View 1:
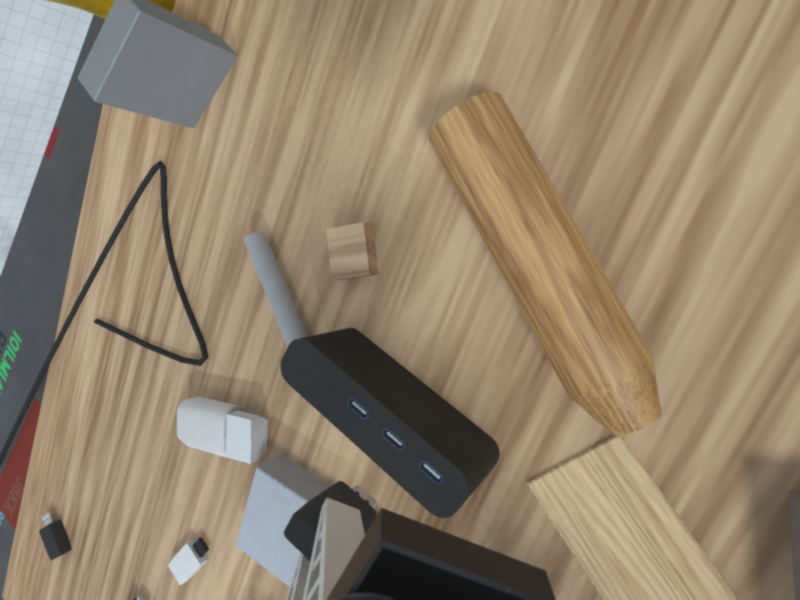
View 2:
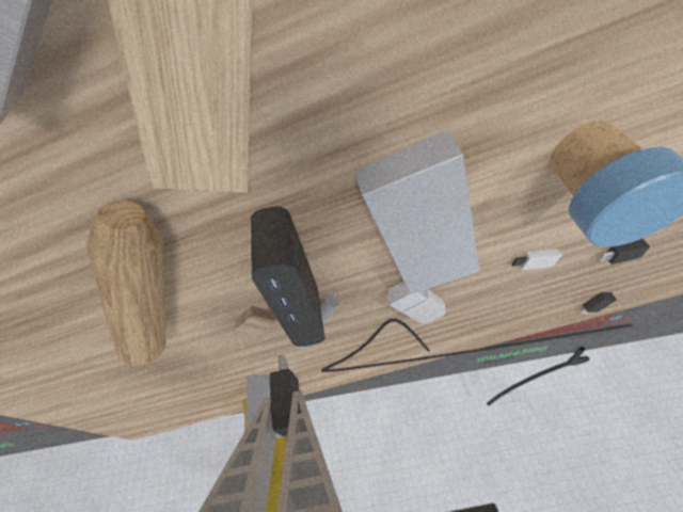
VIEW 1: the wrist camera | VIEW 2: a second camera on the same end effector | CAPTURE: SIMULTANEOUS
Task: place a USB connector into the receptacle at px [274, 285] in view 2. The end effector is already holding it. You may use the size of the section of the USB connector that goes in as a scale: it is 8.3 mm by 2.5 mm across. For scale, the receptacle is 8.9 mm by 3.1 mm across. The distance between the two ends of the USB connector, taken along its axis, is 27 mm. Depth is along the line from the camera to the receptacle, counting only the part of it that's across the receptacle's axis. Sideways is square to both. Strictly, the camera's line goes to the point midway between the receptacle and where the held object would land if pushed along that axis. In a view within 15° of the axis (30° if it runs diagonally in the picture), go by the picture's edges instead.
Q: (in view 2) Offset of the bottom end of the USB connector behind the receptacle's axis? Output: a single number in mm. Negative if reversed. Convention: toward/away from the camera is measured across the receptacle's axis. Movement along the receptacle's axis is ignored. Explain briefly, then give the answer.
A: View 2: tip at [283, 358], receptacle at [274, 285]
View 1: tip at [366, 495], receptacle at [430, 472]
Let g be the gap along the axis, d the offset away from view 2's camera, and s the offset to the right in view 2
s ≈ 1.8 mm
In view 2 it looks 30.1 mm out along the axis: 0.83 g + 0.56 d = 30.1
In view 1 it looks -6.8 mm across the axis (down is positive): -1.0 d - 0.04 s = -6.8
Solving: g = 31.7 mm, d = 6.7 mm
Final answer: 6.7
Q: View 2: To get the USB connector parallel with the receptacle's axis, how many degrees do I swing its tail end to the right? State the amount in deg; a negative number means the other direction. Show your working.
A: Tip at [283, 358]
20 mm back along its center line: [286, 410]
If it were straight, that would be at [286, 410]
The difference has a component of 0.0 px to the right
At about 2.72 px/mm, that's 0.0 / 2.72 = 0.0 mm
Its tail end leans asin(0.0 / 20) = 0° that way
Final answer: 0
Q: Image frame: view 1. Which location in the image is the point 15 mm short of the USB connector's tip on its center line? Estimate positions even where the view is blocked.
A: [336, 518]
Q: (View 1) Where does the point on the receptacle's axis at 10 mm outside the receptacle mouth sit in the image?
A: [418, 483]
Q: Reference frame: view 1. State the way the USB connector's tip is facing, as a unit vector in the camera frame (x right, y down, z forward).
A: [0.46, -0.07, 0.89]
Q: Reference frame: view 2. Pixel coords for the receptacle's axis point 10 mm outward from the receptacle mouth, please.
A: [275, 304]
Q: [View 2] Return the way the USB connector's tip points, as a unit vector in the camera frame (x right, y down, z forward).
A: [-0.15, -0.77, 0.62]
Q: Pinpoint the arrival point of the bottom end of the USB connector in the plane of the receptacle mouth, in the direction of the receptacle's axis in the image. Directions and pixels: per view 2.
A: [278, 292]
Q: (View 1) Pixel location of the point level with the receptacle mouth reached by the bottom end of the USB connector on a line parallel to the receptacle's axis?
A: [414, 458]
